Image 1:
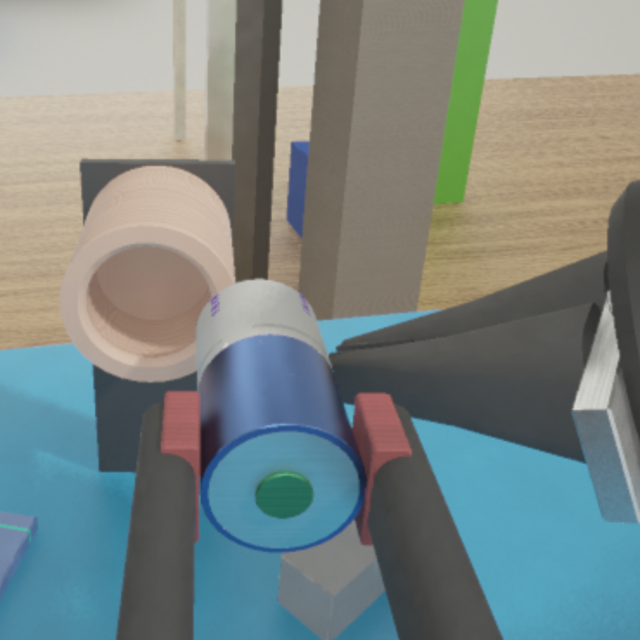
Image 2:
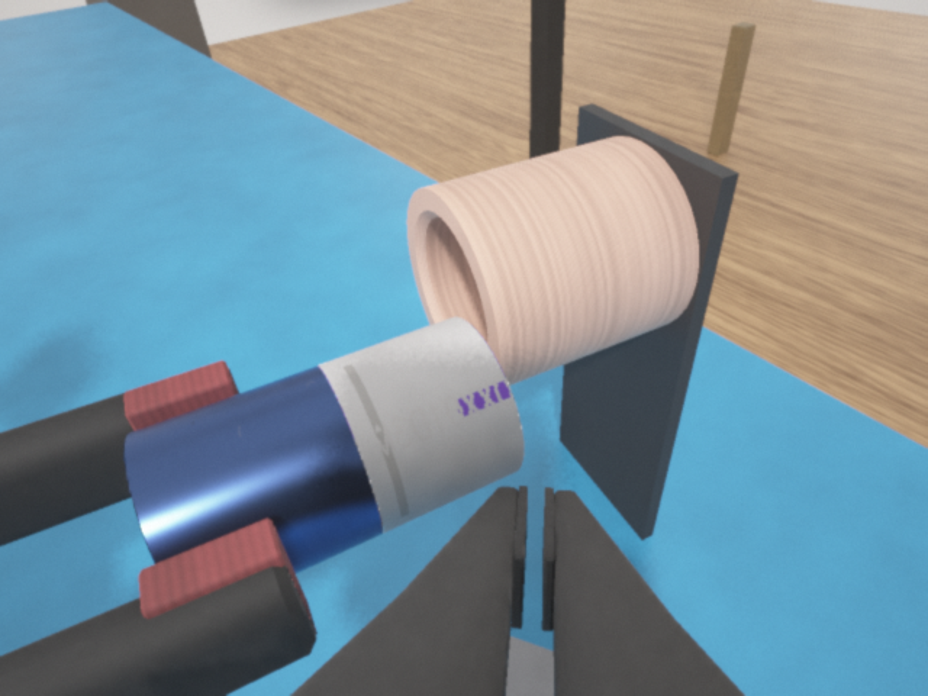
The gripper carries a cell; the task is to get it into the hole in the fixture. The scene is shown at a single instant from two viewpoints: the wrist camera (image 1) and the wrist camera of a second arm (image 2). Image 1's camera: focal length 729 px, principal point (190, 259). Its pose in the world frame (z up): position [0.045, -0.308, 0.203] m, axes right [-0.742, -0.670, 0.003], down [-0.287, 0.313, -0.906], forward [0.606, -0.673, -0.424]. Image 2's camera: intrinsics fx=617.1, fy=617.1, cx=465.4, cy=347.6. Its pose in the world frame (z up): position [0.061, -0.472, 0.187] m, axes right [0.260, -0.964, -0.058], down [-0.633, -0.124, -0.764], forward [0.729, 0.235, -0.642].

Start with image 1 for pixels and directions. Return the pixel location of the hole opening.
(148, 307)
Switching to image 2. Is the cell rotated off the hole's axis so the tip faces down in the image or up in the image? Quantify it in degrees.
1 degree up
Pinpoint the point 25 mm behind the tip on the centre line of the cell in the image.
(364, 442)
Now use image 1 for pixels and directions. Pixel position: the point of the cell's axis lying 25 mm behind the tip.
(265, 386)
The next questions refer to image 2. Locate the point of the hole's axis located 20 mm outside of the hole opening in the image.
(367, 321)
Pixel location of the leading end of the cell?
(482, 394)
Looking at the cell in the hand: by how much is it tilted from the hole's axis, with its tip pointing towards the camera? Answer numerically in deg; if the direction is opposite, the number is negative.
-1
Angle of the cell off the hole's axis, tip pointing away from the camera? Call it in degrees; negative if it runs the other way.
1
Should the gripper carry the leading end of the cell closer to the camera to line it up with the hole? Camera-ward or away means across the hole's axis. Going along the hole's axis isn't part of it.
No
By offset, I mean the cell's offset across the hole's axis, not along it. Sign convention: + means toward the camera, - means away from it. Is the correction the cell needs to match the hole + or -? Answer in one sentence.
The correction is -.
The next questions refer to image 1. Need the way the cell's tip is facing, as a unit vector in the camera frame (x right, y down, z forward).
[-0.01, -0.42, 0.91]
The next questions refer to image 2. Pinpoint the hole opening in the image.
(448, 294)
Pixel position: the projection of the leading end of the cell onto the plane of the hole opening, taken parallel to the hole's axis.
(511, 383)
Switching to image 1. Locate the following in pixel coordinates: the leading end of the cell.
(256, 332)
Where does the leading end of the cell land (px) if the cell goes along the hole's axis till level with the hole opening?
(254, 320)
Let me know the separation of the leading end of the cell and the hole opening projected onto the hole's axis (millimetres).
6.8
